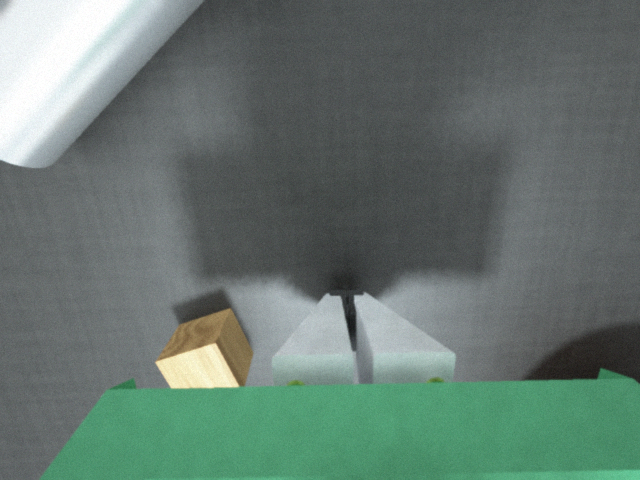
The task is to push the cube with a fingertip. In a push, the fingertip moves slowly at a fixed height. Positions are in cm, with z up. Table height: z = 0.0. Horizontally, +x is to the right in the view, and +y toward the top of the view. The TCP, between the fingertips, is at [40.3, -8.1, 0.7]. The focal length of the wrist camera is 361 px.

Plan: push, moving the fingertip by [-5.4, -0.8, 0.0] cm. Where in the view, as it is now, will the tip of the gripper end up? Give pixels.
[223, 322]

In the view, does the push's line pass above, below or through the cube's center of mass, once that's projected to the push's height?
Above it

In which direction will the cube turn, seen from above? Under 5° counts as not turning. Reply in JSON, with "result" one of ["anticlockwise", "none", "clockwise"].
{"result": "anticlockwise"}

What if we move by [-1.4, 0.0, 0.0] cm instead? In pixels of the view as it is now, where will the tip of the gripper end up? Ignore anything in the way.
[314, 307]

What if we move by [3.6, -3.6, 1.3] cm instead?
[428, 395]
